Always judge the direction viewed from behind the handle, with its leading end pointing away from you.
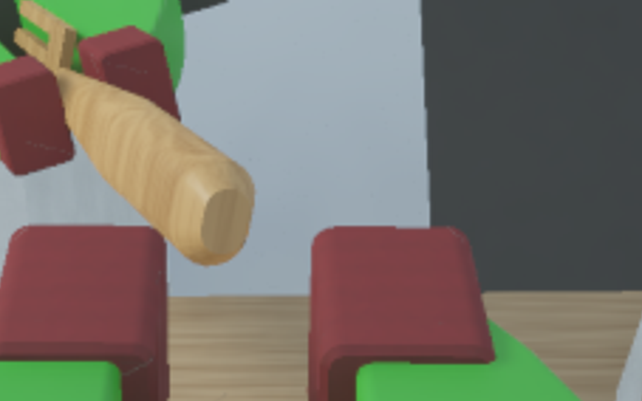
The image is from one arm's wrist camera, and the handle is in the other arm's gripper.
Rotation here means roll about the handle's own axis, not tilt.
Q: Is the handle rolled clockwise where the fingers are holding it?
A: No
